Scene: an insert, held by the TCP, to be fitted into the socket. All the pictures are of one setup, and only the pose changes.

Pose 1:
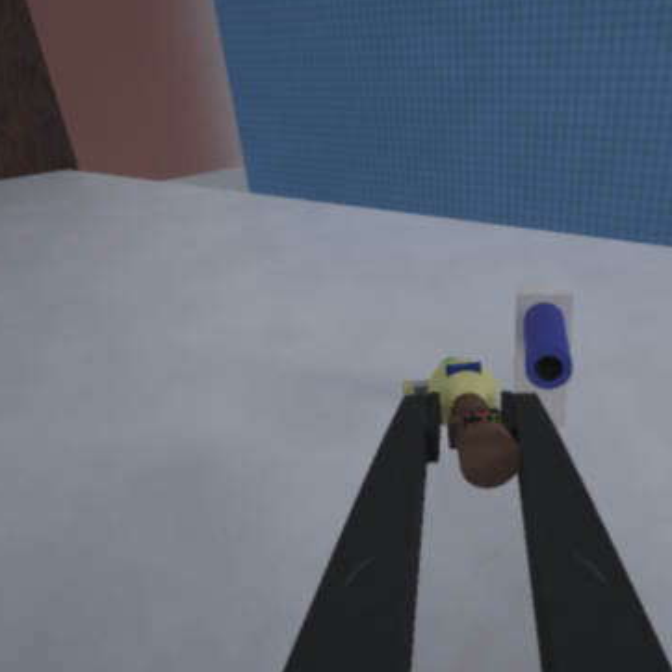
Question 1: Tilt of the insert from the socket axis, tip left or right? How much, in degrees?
13.9° left

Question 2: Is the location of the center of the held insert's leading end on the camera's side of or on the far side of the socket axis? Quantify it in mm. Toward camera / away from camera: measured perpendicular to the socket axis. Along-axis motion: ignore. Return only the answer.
1 mm to the far side
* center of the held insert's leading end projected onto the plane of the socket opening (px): (452, 366)

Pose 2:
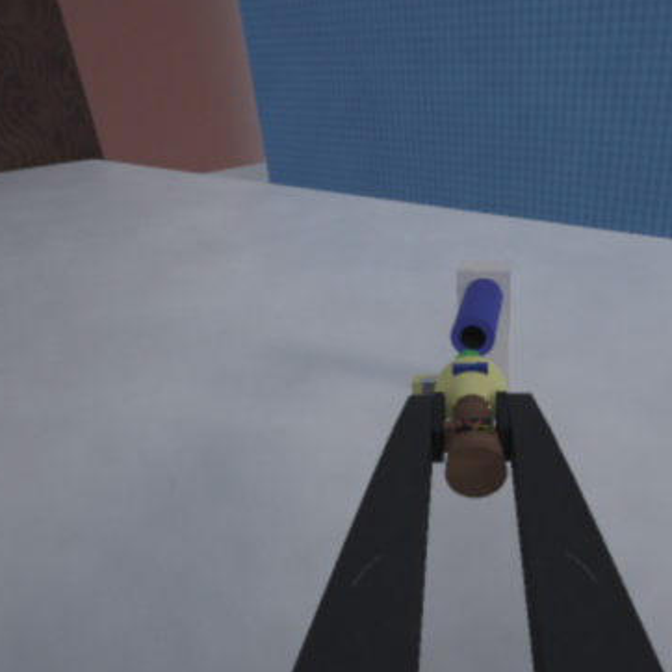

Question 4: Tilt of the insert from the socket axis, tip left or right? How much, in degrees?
8.1° left

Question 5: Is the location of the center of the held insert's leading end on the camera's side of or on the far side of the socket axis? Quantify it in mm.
1 mm to the far side
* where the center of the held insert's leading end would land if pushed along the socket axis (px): (473, 342)

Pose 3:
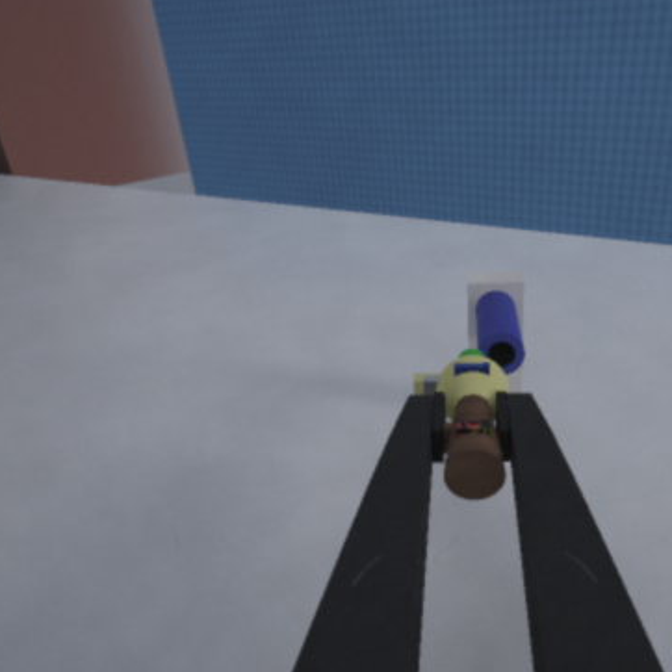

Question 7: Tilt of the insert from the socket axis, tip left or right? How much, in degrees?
0.1° right
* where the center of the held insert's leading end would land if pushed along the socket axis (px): (471, 356)

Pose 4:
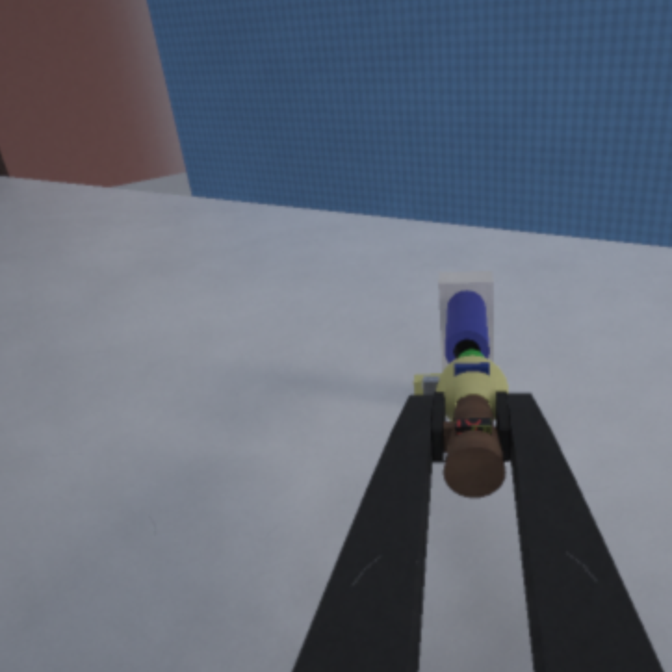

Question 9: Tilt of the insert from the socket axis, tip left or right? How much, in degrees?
0.0°

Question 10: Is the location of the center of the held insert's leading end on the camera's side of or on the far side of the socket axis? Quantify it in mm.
1 mm to the camera's side
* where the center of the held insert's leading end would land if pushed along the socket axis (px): (471, 348)
